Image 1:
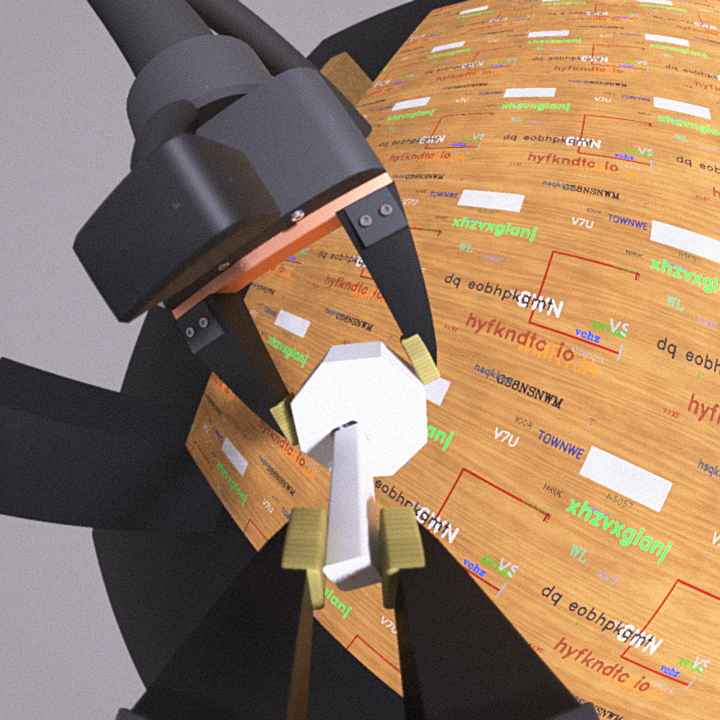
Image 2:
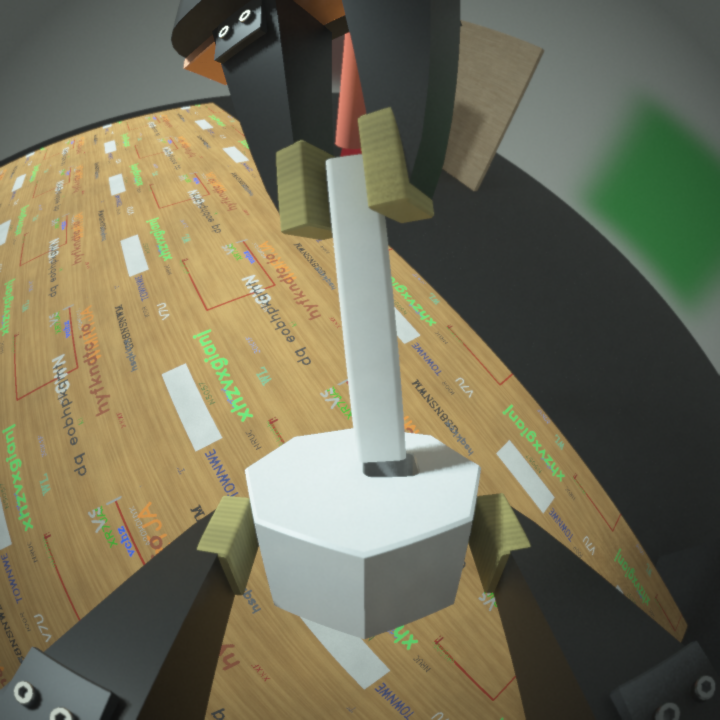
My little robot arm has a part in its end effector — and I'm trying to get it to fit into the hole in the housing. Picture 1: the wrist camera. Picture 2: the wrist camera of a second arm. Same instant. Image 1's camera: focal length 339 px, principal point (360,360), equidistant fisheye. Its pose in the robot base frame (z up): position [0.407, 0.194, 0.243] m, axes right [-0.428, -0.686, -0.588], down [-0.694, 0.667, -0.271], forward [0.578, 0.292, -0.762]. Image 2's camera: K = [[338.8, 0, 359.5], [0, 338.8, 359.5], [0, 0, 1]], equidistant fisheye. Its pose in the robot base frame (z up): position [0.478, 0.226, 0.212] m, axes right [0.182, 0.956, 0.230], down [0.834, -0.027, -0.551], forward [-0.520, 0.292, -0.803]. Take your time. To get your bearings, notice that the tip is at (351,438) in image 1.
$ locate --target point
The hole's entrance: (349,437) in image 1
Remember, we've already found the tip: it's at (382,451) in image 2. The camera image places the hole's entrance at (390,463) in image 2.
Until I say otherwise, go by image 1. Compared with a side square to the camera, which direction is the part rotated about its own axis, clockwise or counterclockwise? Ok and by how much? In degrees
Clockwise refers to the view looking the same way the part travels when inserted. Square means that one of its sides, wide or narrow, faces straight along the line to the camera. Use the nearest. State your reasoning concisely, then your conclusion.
Across its tip, its midline runs from (339,443) to (364,433)
Square to the camera, that would run from (337,439) to (366,438)
So it's rolled about 24° counterclockwise
Final answer: Counterclockwise, 24°
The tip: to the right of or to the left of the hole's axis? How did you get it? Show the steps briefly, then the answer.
Tip at (351,438), hole at (349,437)
Gap along the axis ≈ 3.6 mm
Pushed straight in, it lands at (352,434)
Its miss has a component of 2.7 px right
Scale that way ≈ 2.65 px/mm
Offset = 2.7 / 2.65 = 1.0 mm
Final answer: Right
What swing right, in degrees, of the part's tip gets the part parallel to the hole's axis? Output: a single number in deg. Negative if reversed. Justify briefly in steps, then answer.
Tip at (351,438)
50 mm back along its center line: (352,537)
If it were straight, that would be at (334,539)
The difference has a component of 17.8 px right
At about 4.14 px/mm, that's 17.8 / 4.14 = 4.3 mm
Its rear end leans asin(4.3 / 50) = 5° that way, so its tip points left
Final answer: 5
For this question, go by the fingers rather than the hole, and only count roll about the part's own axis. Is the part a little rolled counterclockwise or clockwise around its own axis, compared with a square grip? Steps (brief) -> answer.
Across its tip, its midline runs from (339,443) to (364,433)
Square in the fingers, that would run from (337,439) to (366,438)
So it's rolled about 24° counterclockwise
Final answer: Counterclockwise
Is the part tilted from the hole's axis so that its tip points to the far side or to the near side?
Far side
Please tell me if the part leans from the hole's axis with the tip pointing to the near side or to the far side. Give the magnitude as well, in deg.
Far side, 2°
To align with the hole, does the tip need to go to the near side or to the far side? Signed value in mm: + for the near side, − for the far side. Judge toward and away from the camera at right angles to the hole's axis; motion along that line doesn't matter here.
-1.8
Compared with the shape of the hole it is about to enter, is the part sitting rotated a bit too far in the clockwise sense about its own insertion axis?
Yes
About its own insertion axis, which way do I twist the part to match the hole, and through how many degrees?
Counterclockwise, through 5 degrees.
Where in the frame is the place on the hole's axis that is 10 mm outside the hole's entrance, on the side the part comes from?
(346,451)
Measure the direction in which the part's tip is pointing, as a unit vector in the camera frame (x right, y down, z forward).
[-0.02, -0.27, 0.96]
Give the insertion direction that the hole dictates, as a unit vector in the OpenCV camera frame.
[0.07, -0.29, 0.95]
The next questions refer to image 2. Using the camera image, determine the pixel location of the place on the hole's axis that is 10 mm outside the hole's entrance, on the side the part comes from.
(391,422)
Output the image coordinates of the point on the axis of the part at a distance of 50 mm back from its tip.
(359,217)
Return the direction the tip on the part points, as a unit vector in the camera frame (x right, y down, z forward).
[0.10, 0.98, 0.16]
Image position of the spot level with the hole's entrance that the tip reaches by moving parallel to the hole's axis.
(382,465)
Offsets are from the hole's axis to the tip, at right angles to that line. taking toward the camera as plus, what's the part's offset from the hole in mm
+0.9 mm
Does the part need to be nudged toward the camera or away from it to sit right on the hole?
Away from it
